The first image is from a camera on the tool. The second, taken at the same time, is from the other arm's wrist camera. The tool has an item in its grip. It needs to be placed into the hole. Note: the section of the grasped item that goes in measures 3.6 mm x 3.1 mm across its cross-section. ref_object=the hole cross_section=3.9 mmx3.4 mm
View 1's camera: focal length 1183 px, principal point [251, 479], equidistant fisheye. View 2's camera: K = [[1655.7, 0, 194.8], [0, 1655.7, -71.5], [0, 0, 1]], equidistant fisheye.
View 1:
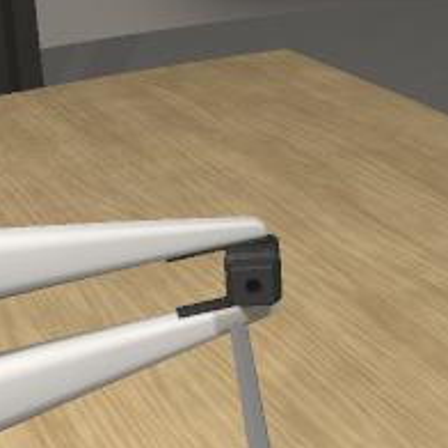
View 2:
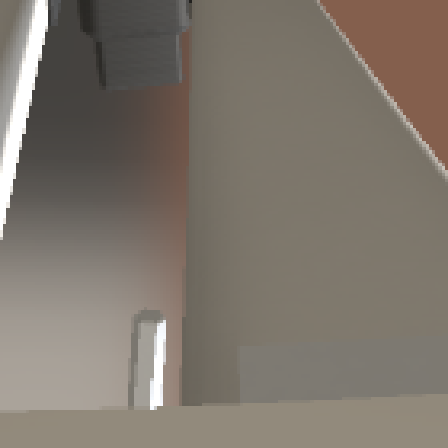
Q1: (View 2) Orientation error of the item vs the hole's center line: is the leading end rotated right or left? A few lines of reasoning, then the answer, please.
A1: Leading end at [150, 315]
10 mm back along its center line: [144, 396]
If it were straight, that would be at [157, 399]
The difference has a component of 12.2 px left
At about 9.31 px/mm, that's 12.2 / 9.31 = 1.3 mm
Its tail end leans asin(1.3 / 10) = 7° that way, so its leading end points right
Answer: Right

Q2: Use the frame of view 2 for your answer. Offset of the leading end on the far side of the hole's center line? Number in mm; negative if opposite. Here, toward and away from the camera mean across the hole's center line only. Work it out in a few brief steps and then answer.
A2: View 2: leading end at [150, 315], hole at [139, 76]
View 1: leading end at [238, 329], hole at [253, 287]
Let g be the gap along the axis, d the offset away from view 2's camera, and s the offset to the right in view 2
s ≈ -0.8 mm
In view 2 it looks 25.3 mm out along the axis: 0.96 g - 0.28 d = 25.3
In view 1 it looks -2.8 mm across the axis (right is positive): 0.99 d - 0.11 s = -2.8
Solving: g = 25.5 mm, d = -2.9 mm
Answer: -2.9

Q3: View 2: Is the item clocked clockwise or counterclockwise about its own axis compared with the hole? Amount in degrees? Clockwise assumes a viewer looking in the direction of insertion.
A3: Hard to tell from this view: somewhere between 23° clockwise and 8° counterclockwise. I'd look again from closer, or from another side.

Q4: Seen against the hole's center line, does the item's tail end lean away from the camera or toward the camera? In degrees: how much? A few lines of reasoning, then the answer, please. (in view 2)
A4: Leading end at [150, 315]
10 mm back along its center line: [144, 396]
If it were straight, that would be at [157, 399]
The difference has a component of 2.7 px away from the camera
At about 4.25 px/mm, that's 2.7 / 4.25 = 0.6 mm
Its tail end leans asin(0.6 / 10) = 3° that way, so its leading end points toward the camera
Answer: Away, 3°

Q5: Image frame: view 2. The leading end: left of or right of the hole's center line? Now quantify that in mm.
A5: Left, 0.8 mm

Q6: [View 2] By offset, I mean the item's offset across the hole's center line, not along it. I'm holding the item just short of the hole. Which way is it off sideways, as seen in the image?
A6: Left.
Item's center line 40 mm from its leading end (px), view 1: [257, 437]
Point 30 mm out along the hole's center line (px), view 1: [254, 331]
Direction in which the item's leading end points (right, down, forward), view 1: [-0.08, -0.52, 0.85]
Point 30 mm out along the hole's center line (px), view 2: [160, 341]
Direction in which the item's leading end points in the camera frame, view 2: [0.07, -0.96, -0.25]
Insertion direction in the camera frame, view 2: [-0.06, -0.98, -0.20]
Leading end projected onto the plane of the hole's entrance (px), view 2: [131, 85]
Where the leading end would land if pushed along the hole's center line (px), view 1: [239, 292]
